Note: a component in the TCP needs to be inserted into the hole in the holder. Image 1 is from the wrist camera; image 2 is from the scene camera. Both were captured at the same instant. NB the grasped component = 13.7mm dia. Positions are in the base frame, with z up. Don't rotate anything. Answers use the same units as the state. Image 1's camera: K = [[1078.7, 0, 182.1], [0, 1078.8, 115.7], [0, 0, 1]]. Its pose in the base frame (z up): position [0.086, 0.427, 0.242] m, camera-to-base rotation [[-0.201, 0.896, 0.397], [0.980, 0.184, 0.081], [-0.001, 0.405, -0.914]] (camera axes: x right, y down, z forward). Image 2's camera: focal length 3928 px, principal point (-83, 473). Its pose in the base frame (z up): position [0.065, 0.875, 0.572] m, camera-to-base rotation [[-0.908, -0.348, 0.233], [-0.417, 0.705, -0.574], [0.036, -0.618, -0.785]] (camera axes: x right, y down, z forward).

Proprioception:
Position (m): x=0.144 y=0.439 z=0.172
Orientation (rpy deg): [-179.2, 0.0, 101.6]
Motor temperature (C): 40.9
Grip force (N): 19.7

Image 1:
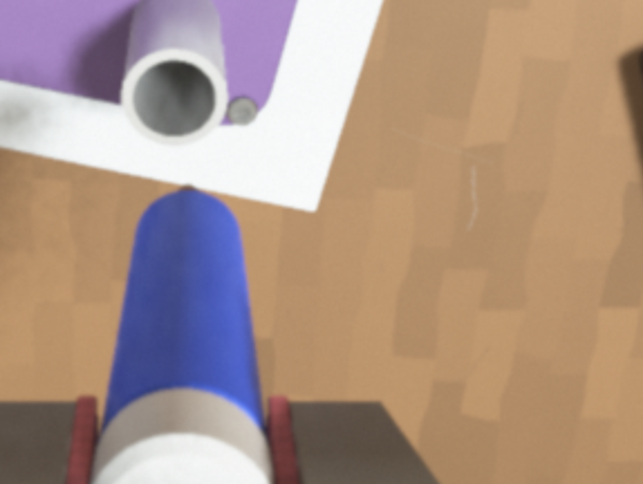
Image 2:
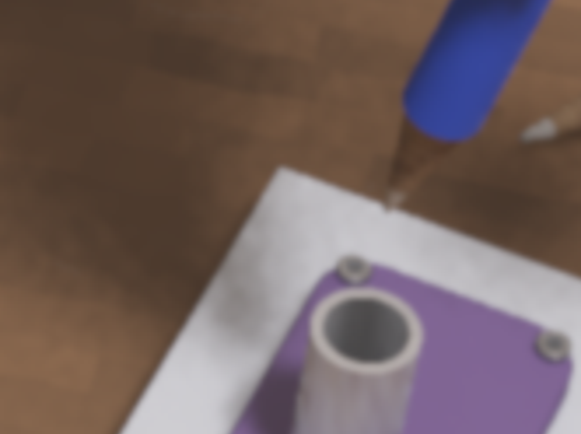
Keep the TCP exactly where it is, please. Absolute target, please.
x=0.144 y=0.439 z=0.172

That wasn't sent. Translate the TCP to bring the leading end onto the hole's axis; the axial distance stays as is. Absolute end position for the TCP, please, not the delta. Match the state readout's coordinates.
x=0.144 y=0.436 z=0.172
